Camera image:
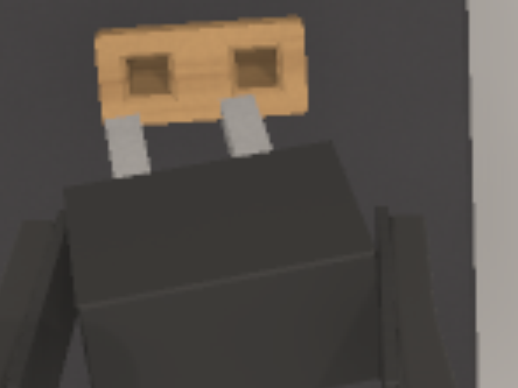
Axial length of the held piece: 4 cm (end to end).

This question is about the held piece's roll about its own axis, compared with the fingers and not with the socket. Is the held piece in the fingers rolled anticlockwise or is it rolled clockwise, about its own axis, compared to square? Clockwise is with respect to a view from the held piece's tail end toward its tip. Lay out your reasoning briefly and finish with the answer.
Across its tip, its midline runs from (106, 135) to (255, 109)
Square in the fingers, that would run from (106, 130) to (255, 114)
So it's rolled about 4° anticlockwise
=> anticlockwise
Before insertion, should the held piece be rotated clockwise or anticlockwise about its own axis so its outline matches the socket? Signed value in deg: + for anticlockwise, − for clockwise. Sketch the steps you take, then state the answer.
Across its tip, its midline runs from (106, 135) to (255, 109)
Matched to the socket, that would run from (106, 131) to (255, 112)
So it's rolled about 3° anticlockwise
=> -3
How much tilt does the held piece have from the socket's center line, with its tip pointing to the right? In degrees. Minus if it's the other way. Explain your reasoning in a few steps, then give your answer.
Tip at (181, 122)
30 mm back along its center line: (221, 279)
If it were straight, that would be at (175, 260)
The difference has a component of 46.0 px to the right
At about 11.38 px/mm, that's 46.0 / 11.38 = 4.0 mm
Its tail end leans asin(4.0 / 30) = 8° that way, so its tip points to the left
=> -8
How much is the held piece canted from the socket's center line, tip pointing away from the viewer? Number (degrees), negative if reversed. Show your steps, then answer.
Tip at (181, 122)
30 mm back along its center line: (221, 279)
If it were straight, that would be at (175, 260)
The difference has a component of 20.3 px away from the viewer
At about 10.11 px/mm, that's 20.3 / 10.11 = 2.0 mm
Its tail end leans asin(2.0 / 30) = 4° that way, so its tip points toward the viewer
=> -4
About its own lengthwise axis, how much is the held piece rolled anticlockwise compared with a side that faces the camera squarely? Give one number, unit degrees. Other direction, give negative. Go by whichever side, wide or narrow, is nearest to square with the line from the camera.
-5
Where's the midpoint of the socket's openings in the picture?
(202, 75)
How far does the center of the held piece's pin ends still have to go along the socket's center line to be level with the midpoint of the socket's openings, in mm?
13.1 mm
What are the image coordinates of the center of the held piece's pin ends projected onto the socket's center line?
(201, 123)
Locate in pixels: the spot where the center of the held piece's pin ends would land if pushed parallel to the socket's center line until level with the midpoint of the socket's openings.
(183, 74)
